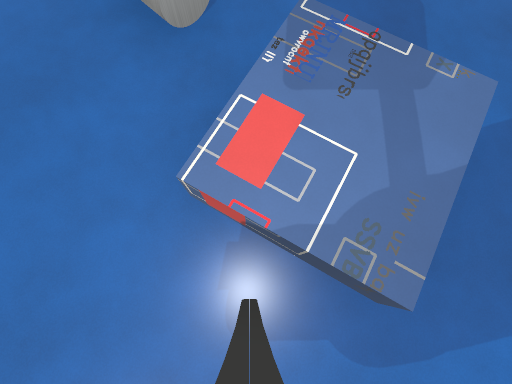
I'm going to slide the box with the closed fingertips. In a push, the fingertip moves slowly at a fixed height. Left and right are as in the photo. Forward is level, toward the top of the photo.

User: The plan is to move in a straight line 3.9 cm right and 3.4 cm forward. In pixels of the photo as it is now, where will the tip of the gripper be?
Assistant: (330, 233)

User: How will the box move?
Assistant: It slides, and turns counterclockwise by about 10° (seen from above).
